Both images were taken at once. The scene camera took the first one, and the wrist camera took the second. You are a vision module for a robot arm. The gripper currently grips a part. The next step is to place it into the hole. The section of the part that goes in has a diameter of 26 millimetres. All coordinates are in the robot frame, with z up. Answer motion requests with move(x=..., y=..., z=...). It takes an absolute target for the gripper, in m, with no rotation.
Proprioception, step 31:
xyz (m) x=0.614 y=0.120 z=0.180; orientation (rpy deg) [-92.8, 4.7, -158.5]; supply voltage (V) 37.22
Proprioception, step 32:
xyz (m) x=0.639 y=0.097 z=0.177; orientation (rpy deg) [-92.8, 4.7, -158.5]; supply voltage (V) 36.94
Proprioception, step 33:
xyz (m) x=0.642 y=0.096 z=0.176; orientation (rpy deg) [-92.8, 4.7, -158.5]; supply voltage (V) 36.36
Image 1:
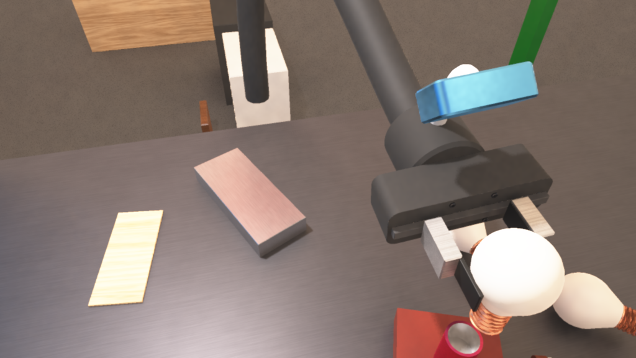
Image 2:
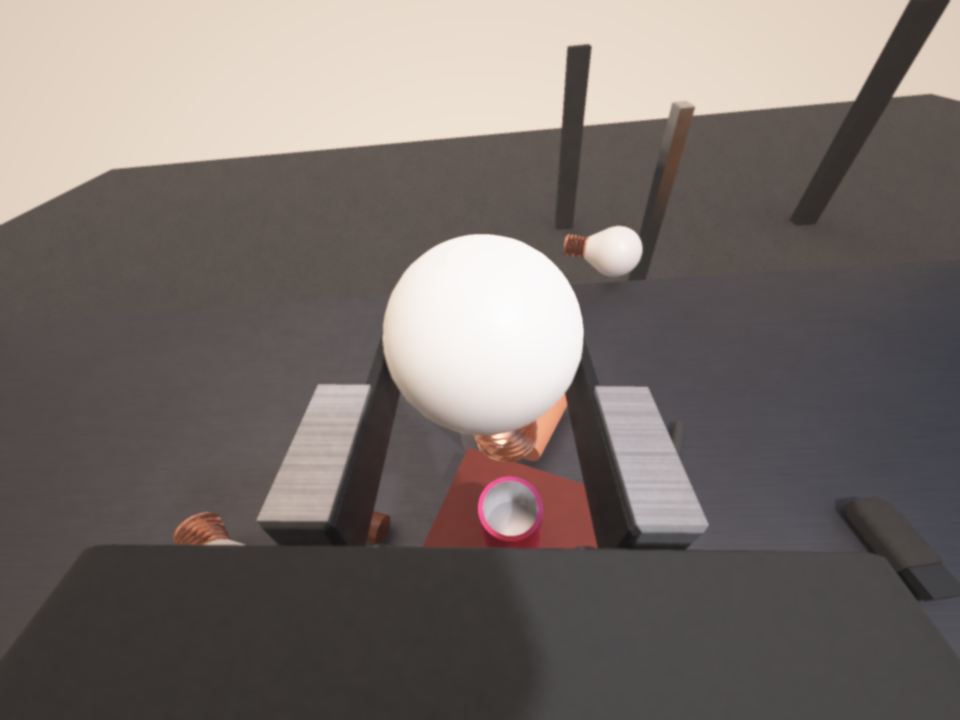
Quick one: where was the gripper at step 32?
x=0.639 y=0.097 z=0.177
